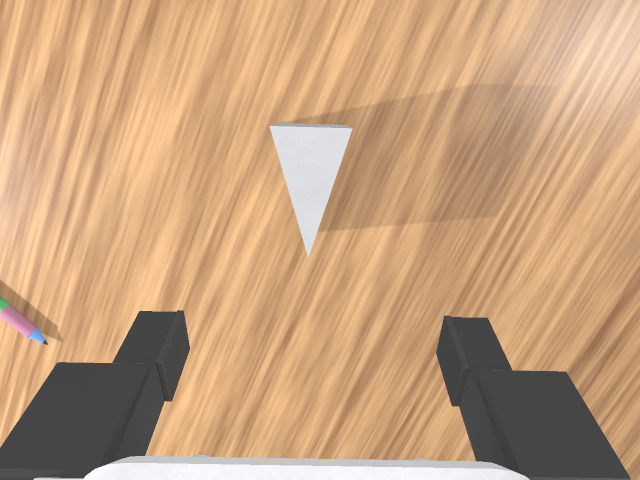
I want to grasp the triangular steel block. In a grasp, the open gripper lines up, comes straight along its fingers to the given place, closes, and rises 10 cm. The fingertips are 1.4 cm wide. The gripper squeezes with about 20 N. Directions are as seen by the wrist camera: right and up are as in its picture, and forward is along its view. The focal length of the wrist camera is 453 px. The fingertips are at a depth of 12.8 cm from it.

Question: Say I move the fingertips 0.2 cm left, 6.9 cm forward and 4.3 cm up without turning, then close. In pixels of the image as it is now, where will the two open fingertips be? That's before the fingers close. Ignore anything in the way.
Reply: (229, 199) and (393, 202)

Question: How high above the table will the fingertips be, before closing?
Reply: 5.2 cm

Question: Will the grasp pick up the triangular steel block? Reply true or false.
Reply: false

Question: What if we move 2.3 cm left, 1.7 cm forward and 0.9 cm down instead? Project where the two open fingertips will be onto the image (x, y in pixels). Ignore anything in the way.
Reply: (130, 346) and (352, 350)

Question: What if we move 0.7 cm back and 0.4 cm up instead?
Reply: (179, 320) and (446, 325)

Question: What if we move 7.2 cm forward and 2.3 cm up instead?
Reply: (235, 244) and (396, 247)

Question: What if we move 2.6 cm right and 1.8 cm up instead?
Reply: (280, 266) and (531, 271)
